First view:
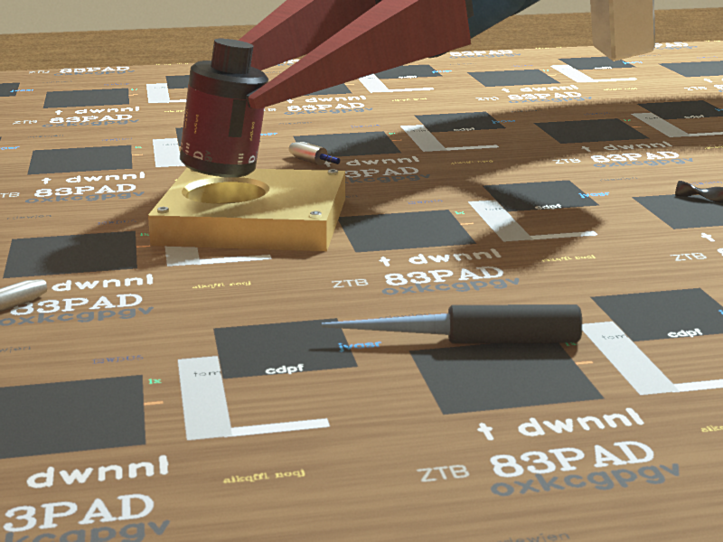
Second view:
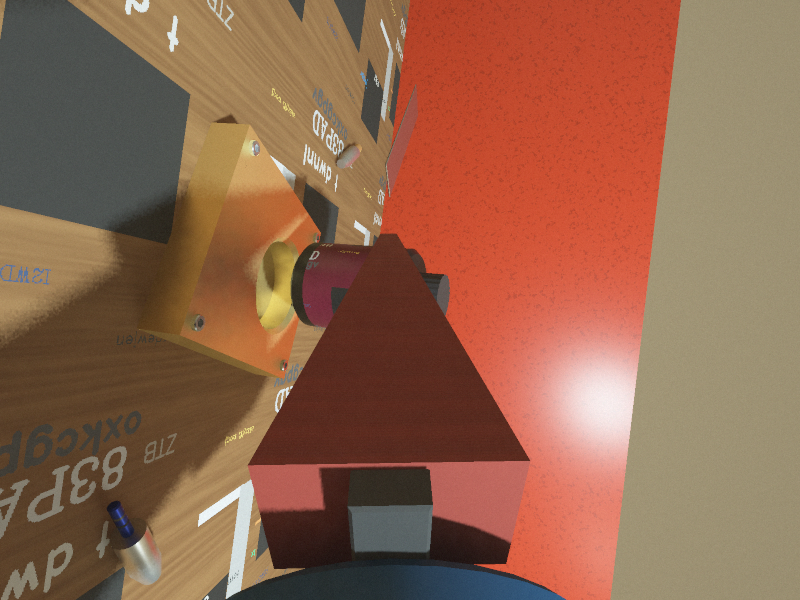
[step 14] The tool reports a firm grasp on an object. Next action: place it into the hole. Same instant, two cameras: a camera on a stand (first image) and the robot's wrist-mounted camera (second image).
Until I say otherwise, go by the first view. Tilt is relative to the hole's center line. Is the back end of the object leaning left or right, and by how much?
Right, 10.2°

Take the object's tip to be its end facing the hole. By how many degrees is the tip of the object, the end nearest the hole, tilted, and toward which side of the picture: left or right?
10.2° to the left

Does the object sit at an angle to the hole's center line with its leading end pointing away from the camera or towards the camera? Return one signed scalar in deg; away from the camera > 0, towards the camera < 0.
-0.2

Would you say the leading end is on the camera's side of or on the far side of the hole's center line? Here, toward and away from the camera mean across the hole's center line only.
Camera's side

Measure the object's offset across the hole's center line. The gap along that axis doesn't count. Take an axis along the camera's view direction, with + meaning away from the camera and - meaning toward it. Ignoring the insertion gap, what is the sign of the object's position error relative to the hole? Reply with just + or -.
-
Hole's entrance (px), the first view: [225, 189]
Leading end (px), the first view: [217, 166]
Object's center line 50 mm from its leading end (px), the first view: [231, 62]
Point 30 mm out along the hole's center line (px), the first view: [222, 129]
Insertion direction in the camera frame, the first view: [0.00, 0.93, 0.37]
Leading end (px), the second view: [312, 283]
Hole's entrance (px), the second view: [280, 285]
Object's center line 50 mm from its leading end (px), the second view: [421, 295]
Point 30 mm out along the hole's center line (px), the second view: [347, 294]
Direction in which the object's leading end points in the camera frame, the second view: [-0.93, -0.10, 0.36]
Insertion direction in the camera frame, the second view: [-0.97, -0.12, 0.19]
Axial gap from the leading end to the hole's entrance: 13 mm
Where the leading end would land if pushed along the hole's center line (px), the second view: [285, 280]
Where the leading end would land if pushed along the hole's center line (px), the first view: [218, 192]
